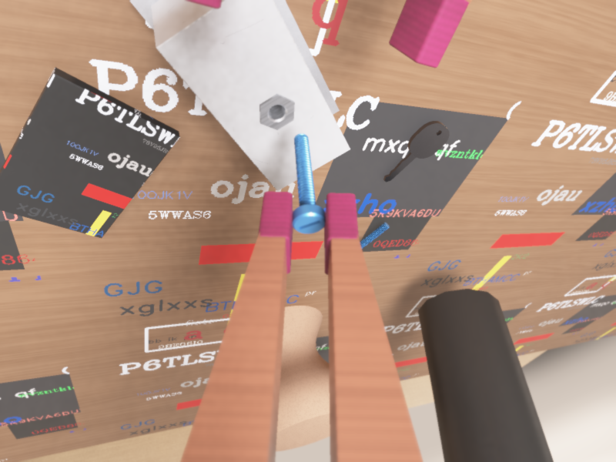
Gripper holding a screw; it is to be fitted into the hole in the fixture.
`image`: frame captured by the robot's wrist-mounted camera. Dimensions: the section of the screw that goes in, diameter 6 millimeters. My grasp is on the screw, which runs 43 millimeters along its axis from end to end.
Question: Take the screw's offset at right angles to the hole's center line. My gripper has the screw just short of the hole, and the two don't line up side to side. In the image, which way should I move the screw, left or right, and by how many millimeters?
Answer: Left, 5 mm
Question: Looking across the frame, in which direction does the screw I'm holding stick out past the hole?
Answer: To the right.
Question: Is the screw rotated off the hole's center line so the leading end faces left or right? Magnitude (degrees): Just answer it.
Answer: Right, 13 degrees
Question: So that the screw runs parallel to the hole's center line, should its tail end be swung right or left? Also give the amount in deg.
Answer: Right, 13 degrees
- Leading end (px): (301, 138)
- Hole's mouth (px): (277, 113)
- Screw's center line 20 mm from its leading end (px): (304, 175)
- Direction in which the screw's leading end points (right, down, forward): [-0.07, -0.81, 0.58]
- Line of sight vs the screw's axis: 41 degrees
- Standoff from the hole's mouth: 21 mm
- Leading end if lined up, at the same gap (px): (290, 142)
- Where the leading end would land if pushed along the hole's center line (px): (287, 109)
